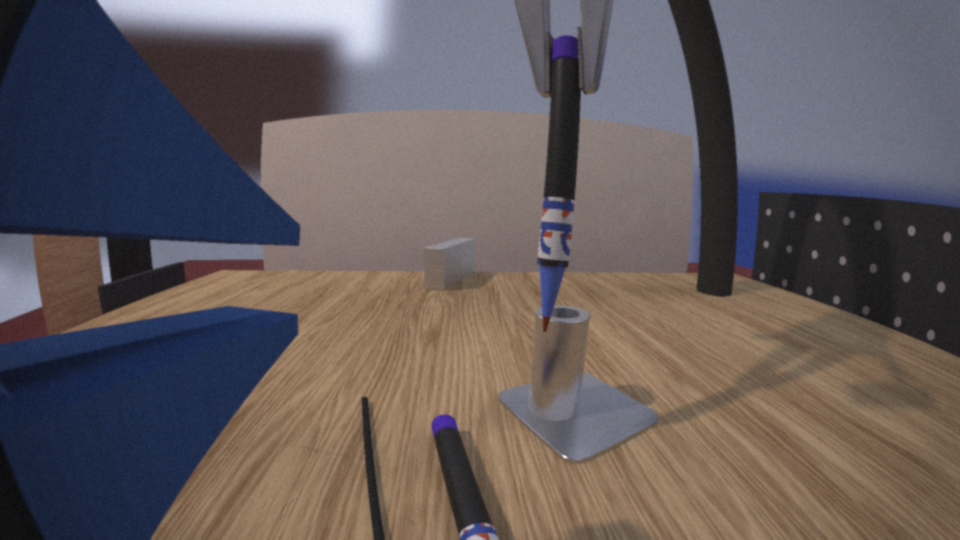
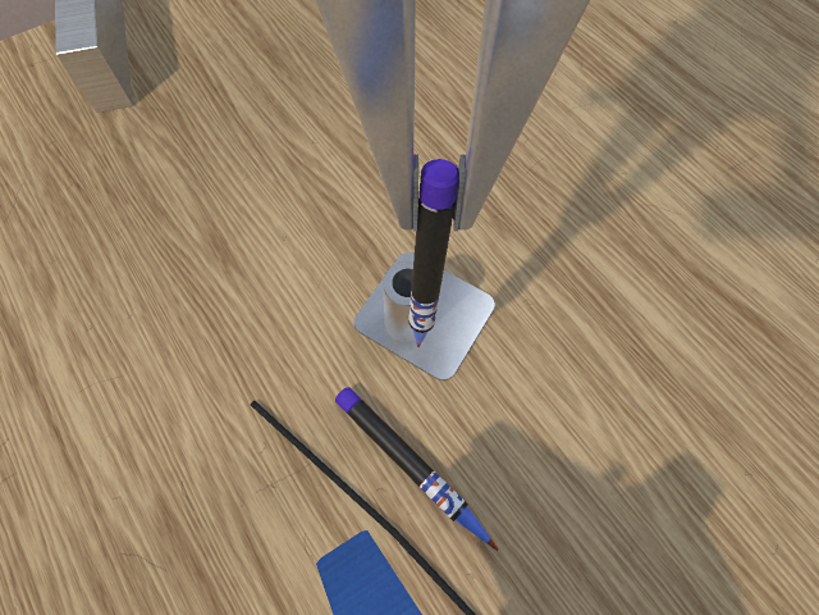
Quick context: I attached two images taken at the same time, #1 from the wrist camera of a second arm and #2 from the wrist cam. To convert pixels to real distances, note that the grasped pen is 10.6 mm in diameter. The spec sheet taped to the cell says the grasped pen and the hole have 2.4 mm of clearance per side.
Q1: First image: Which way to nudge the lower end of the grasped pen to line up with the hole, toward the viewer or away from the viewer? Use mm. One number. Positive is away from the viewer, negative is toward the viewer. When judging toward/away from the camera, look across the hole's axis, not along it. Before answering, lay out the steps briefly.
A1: The first image: lower end at [544, 331], hole at [562, 312]
The second image: lower end at [418, 346], hole at [408, 282]
Let g be the gap along the axis, d the offset away from the first image's camera, and s the offset to the right in the first image
s ≈ -6.5 mm
In the first image it looks -7.0 mm out along the axis: 0.96 g + 0.29 d + 0.01 s = -7.0
In the second image it looks -28.0 mm out along the axis: 0.46 g + 0.83 d + 0.32 s = -28.0
Solving: g = 2.7 mm, d = -32.7 mm
Final answer: 32.7
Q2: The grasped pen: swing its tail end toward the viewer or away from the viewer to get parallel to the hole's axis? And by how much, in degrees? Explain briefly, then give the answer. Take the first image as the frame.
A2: If it were straight, the grasped pen would be seen about 70° from end-on
It's seen about 75° from end-on
Its tail end leans 75 - 70 = 5° away from the viewer, so its lower end points toward the viewer
Final answer: toward, 5 degrees
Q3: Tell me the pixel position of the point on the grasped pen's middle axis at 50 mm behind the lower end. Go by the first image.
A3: [560, 185]
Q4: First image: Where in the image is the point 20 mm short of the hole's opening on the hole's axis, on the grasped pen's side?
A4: [566, 267]
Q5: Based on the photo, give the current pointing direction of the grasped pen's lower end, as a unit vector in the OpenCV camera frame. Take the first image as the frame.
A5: [-0.09, 0.99, 0.11]
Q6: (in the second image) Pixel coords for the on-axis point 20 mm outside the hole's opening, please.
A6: [409, 261]
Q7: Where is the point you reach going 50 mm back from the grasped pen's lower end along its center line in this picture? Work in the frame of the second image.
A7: [426, 284]
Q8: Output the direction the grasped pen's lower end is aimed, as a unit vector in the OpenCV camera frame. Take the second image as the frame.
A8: [-0.04, 0.51, 0.86]
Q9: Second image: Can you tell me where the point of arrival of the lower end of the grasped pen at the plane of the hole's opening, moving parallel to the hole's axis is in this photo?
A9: [418, 348]
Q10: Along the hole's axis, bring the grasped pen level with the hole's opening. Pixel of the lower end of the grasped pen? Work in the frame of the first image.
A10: [544, 339]
